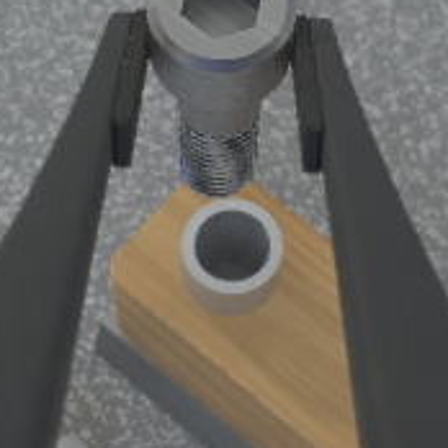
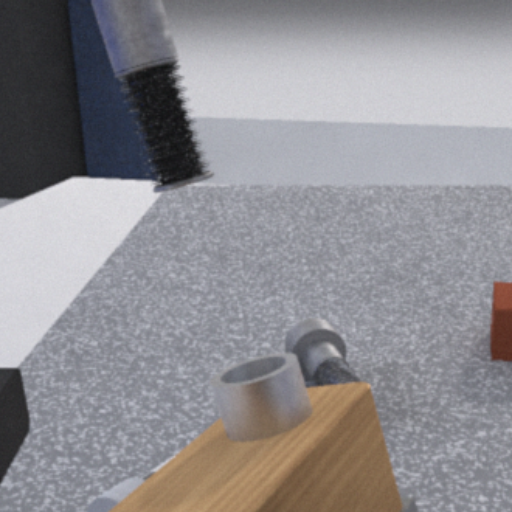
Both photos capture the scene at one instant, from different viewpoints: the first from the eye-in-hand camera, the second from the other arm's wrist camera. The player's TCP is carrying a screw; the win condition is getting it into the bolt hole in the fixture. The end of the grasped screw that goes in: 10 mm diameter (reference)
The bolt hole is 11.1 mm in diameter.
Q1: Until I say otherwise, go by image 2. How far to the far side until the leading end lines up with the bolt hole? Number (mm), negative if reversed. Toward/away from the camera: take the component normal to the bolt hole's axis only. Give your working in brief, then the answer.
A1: Image 2: leading end at (184, 184), bolt hole at (253, 369)
Image 1: leading end at (216, 164), bolt hole at (232, 245)
Let g be the gap along the axis, d the offset away from image 2's camera, and s the offset to the right in image 2
s ≈ -1.7 mm
In image 2 it looks 30.2 mm out along the axis: 0.96 g + 0.26 d = 30.2
In image 1 it looks -2.5 mm across the axis (right is positive): -1.0 d + 0.05 s = -2.5
Solving: g = 30.8 mm, d = 2.4 mm
Answer: -2.4
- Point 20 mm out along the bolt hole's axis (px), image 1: (235, 188)
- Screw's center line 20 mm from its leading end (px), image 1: (219, 90)
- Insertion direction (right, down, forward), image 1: [-0.02, 0.50, 0.87]
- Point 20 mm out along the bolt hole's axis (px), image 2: (216, 250)
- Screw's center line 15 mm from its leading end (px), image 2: (153, 85)
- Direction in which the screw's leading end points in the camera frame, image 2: [0.26, 0.92, 0.29]
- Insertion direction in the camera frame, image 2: [0.26, 0.92, 0.29]
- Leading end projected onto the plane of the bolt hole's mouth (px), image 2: (242, 368)
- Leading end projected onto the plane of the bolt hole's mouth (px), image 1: (214, 254)
